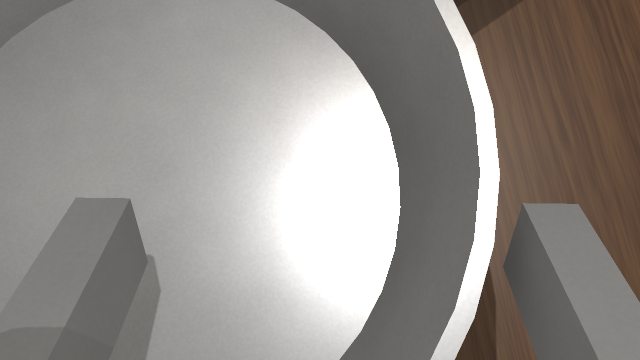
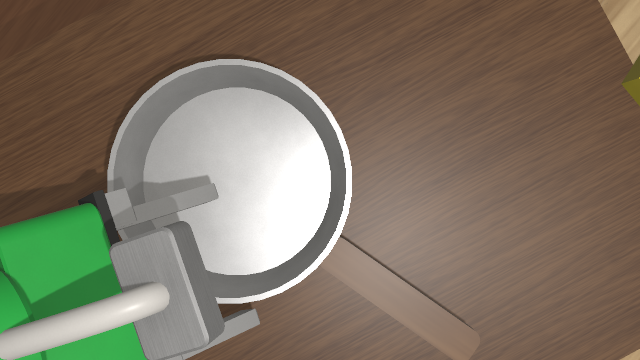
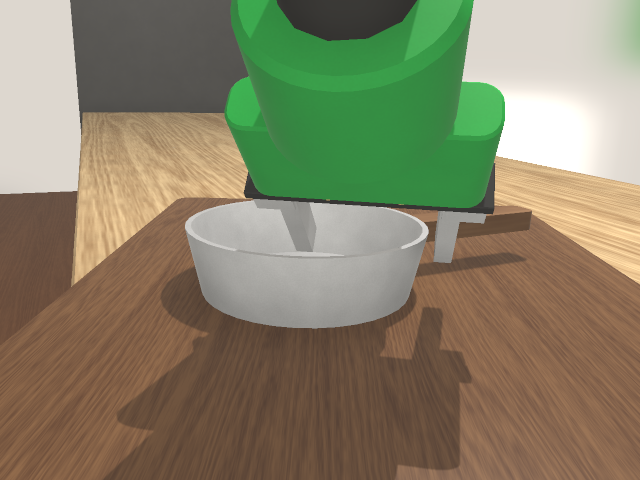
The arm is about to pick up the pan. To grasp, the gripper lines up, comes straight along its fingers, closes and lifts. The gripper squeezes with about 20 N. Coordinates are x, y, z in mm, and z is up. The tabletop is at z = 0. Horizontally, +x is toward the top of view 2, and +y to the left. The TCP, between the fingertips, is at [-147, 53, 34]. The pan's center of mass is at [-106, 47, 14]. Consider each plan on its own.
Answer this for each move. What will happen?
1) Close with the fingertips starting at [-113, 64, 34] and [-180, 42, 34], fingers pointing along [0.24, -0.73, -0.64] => It swings in the fingers, since they grip too far from its center of mass.
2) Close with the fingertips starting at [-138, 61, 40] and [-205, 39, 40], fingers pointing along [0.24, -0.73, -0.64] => It swings in the fingers, since they grip too far from its center of mass.
